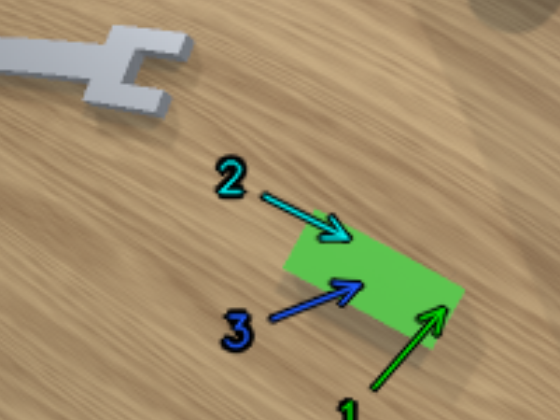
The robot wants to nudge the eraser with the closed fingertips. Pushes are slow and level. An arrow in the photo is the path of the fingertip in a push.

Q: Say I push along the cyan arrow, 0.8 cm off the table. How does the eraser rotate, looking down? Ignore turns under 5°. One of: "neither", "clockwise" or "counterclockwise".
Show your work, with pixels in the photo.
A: The push goes from (264, 196) to (346, 237).
In the photo, it goes mostly right.
The center of mass is at (374, 278).
The push's line passes above the center of mass.
Pushing right, above the center of mass, turns it clockwise.
Answer: clockwise
